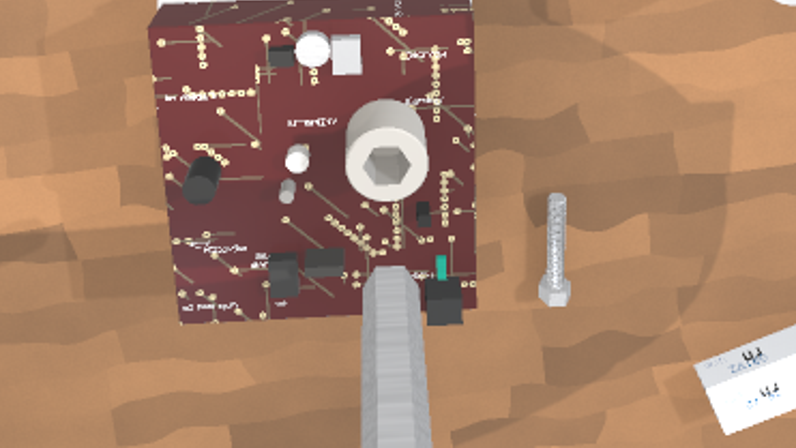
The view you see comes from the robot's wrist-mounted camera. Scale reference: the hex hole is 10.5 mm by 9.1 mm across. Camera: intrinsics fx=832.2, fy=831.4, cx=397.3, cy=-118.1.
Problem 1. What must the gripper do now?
It's lined up and straight, so push it straight in.
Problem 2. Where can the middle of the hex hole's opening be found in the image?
[386, 166]
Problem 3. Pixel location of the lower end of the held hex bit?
[390, 285]
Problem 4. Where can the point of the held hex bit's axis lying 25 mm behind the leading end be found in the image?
[395, 409]
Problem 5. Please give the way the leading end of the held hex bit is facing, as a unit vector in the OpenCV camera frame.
[-0.04, -0.24, 0.97]
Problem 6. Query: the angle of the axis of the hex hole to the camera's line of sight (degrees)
32°
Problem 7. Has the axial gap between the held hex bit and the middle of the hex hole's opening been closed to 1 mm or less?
No
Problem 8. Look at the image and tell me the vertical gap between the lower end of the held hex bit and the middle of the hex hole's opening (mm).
36.3 mm
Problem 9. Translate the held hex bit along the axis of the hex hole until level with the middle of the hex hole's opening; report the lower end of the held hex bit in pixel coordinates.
[385, 165]
